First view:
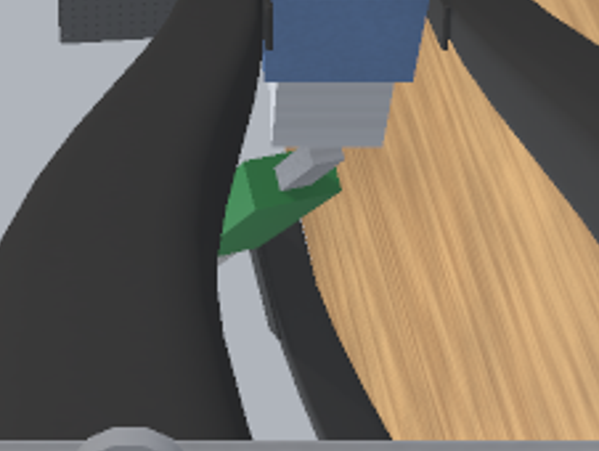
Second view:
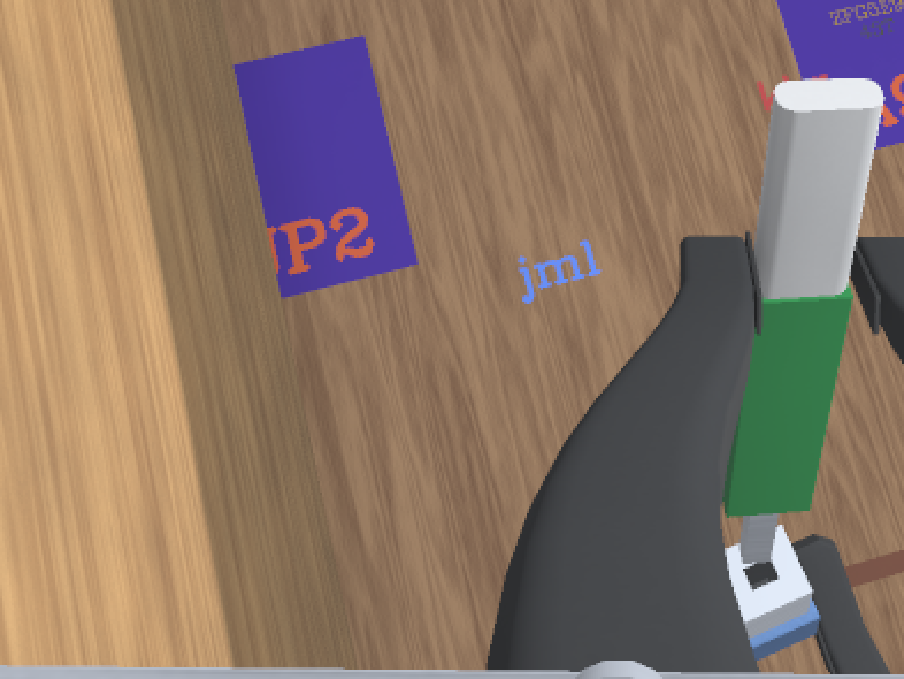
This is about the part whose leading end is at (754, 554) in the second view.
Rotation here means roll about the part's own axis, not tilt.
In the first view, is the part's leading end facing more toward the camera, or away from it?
toward
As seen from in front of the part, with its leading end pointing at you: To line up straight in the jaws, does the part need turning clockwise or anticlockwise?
anticlockwise
